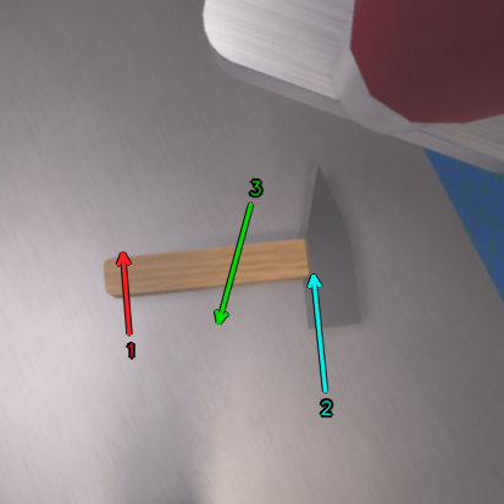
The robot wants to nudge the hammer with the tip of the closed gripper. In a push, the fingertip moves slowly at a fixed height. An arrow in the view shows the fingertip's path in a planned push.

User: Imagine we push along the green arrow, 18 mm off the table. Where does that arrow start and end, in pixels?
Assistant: From (250, 204) to (218, 322)

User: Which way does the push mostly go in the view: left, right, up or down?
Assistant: down

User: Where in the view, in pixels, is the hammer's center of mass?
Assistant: (316, 263)

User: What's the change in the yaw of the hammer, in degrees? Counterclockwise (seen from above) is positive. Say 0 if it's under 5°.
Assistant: 45
